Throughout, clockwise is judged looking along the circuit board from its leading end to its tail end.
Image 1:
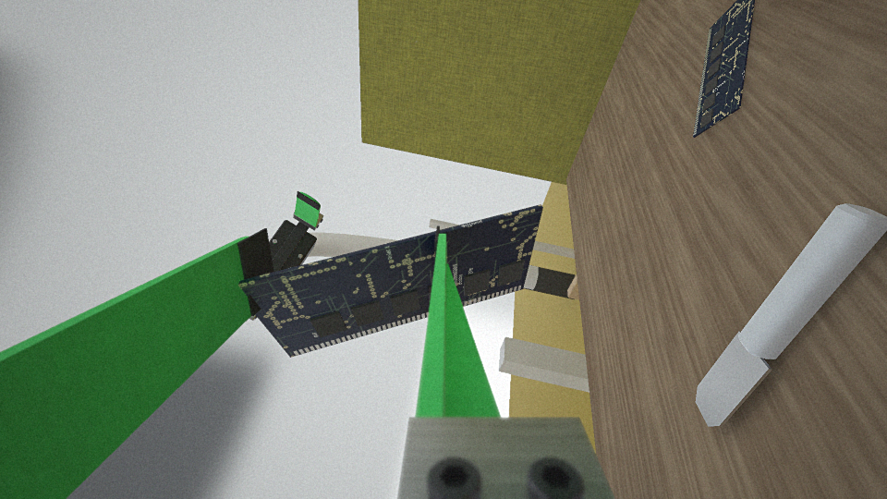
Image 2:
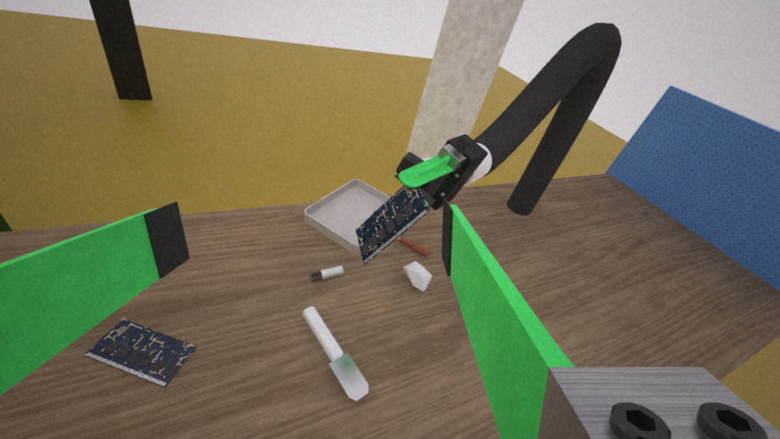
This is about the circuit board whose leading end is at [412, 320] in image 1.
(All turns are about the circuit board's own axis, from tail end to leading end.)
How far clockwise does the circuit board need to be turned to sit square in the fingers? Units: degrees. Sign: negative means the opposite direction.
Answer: -18
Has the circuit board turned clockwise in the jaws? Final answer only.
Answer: yes
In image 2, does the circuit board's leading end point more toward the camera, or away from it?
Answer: toward
